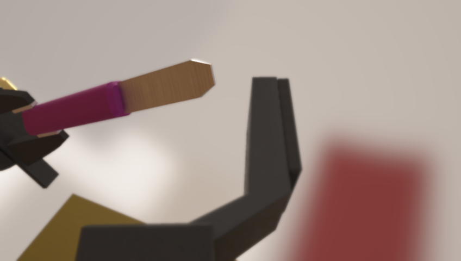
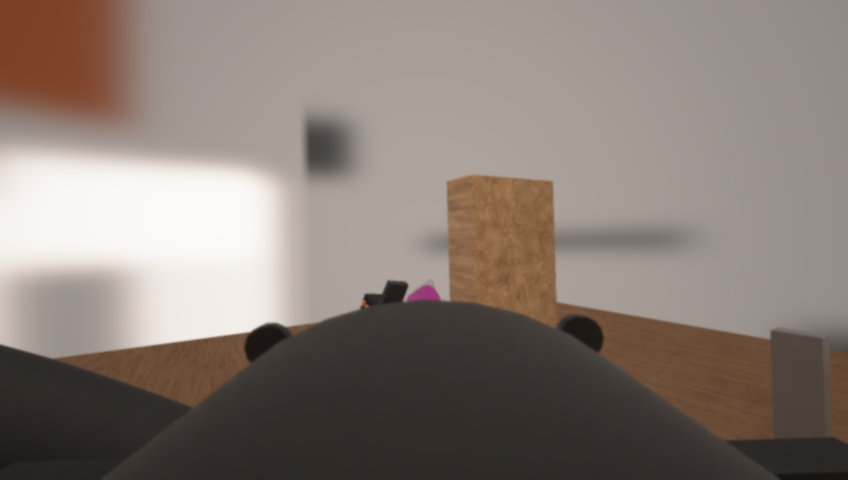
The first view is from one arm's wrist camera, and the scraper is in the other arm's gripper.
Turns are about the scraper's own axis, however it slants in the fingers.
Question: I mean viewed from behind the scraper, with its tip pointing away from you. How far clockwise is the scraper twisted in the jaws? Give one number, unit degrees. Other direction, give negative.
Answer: -32
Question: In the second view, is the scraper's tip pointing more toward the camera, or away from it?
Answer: Away
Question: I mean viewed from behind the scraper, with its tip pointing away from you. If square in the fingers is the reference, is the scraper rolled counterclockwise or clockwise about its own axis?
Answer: Counterclockwise
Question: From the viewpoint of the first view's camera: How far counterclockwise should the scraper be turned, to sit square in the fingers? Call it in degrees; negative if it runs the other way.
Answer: +32
